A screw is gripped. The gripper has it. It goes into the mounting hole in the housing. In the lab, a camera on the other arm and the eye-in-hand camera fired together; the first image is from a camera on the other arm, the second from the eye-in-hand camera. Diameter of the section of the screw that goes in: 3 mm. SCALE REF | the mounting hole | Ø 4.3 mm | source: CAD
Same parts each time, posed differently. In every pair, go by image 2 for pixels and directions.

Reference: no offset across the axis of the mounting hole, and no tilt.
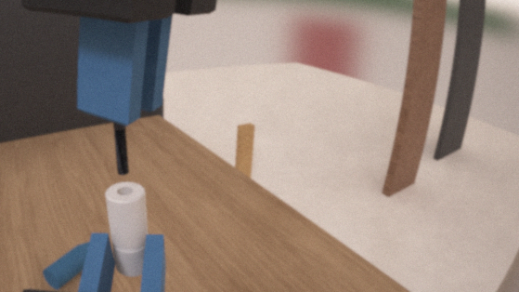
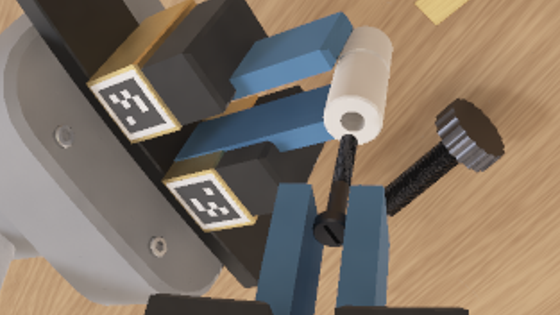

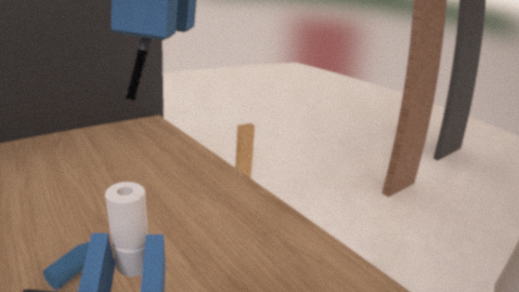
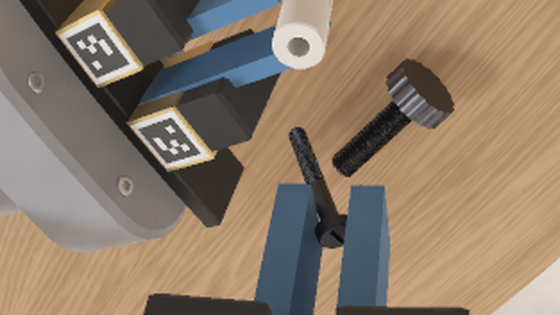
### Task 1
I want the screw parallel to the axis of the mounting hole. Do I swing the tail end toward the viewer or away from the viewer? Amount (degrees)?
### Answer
toward, 2°

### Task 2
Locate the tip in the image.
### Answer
(296, 133)

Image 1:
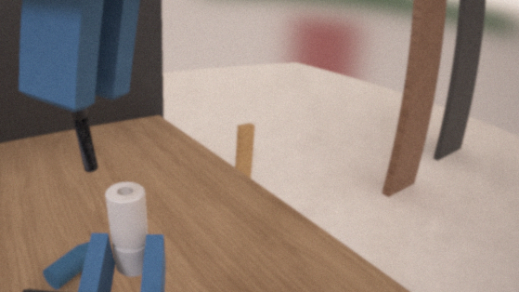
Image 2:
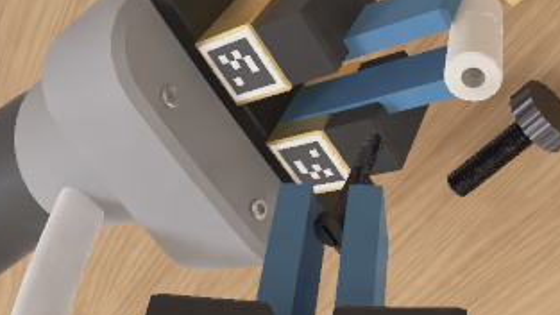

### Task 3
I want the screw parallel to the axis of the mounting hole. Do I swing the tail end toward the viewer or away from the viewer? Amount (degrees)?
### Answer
toward, 3°

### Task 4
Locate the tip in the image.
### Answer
(376, 139)

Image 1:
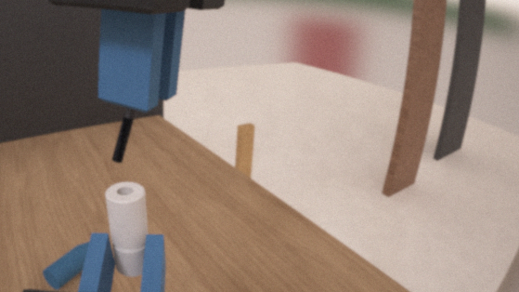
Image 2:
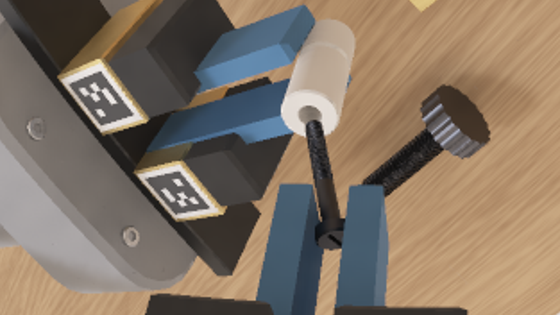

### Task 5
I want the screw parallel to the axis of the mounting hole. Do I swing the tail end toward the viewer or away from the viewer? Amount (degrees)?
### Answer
toward, 7°

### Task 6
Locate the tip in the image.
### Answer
(313, 125)

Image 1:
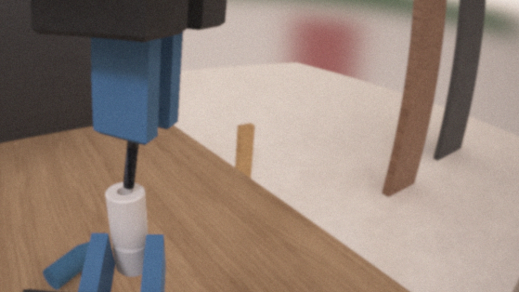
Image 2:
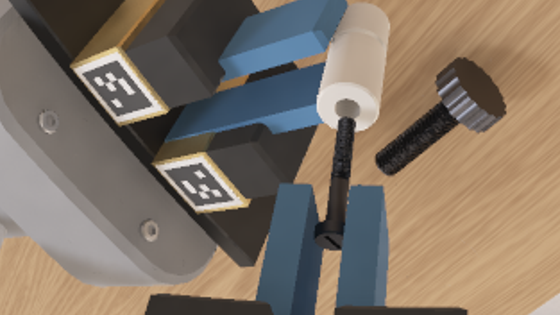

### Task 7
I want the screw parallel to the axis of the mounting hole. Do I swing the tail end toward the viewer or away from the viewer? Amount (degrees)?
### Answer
toward, 11°

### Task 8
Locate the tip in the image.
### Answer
(347, 122)
